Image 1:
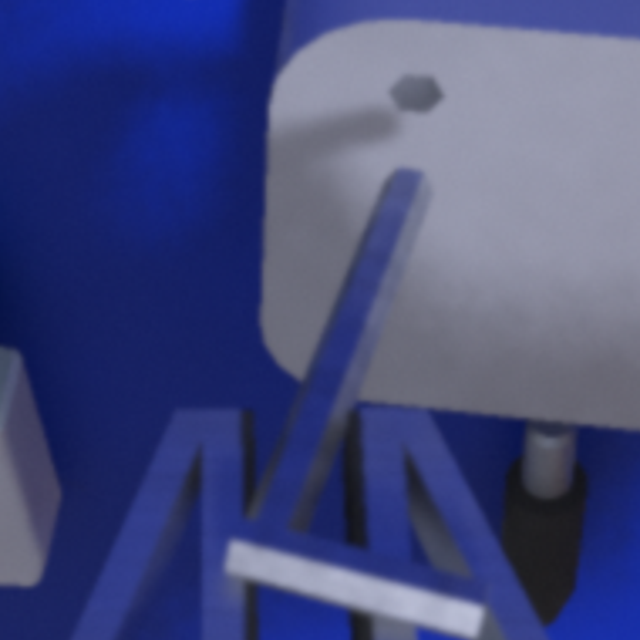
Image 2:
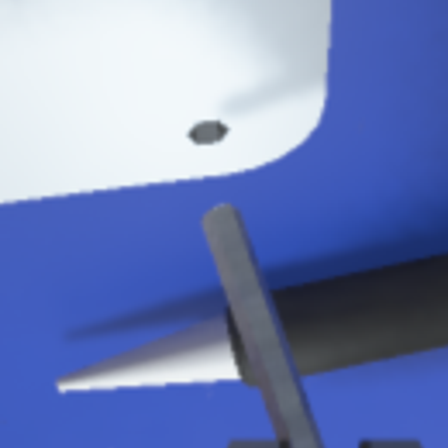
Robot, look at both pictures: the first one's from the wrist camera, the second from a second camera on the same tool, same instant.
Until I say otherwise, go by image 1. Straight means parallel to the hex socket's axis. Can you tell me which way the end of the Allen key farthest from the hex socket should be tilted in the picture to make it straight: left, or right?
Right

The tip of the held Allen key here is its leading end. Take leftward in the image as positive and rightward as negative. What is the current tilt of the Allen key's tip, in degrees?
-10°

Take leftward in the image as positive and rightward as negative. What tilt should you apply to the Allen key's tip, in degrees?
10°

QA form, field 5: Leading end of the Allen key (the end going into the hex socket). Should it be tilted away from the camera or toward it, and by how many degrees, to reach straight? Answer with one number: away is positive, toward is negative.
-9°
